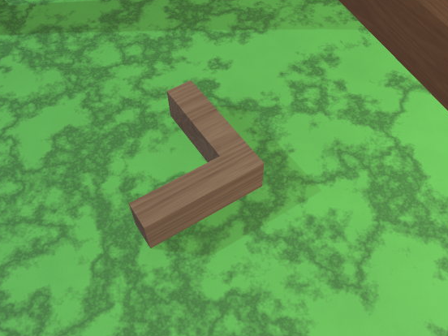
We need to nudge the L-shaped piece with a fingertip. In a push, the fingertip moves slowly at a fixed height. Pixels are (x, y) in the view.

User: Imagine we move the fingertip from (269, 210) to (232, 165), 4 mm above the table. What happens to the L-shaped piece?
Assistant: It slides, and turns counterclockwise by about 20° (seen from above).
